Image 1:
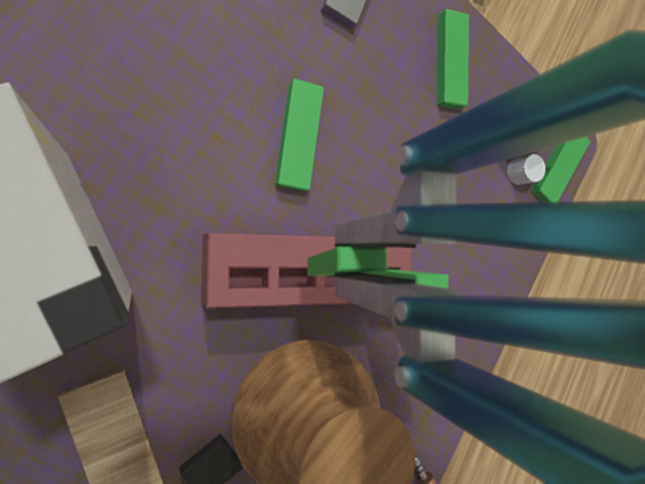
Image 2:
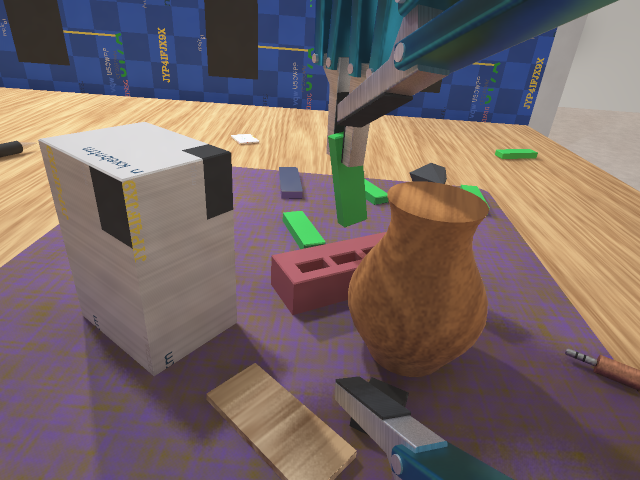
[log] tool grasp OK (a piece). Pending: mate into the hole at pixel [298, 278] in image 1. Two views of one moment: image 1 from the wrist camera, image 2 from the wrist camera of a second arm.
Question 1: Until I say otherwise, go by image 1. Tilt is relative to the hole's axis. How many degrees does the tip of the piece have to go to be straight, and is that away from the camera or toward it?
10°, toward the camera
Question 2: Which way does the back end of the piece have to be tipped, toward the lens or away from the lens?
Away from the lens
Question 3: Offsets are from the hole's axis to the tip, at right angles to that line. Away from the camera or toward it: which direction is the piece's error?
Away from the camera.
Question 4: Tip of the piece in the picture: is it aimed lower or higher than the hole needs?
lower
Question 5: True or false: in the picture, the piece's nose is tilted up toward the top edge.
False
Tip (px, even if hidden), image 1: [325, 266]
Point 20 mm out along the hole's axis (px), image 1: [313, 281]
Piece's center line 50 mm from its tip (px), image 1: [361, 259]
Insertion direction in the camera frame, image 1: [-0.37, 0.01, 0.93]
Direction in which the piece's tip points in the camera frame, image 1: [-0.21, 0.10, 0.97]
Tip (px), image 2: [352, 222]
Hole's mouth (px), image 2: [346, 257]
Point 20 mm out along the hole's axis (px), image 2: [350, 226]
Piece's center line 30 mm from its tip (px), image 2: [348, 173]
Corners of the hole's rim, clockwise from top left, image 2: [330, 256], [355, 251], [363, 258], [337, 264]
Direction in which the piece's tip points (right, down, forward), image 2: [0.11, 0.87, 0.47]
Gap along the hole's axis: 19 mm
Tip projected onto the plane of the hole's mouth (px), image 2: [349, 250]
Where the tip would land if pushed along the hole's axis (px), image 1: [309, 264]
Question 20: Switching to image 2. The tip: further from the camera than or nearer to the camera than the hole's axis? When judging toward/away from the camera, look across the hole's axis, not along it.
Further
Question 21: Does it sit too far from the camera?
Yes.
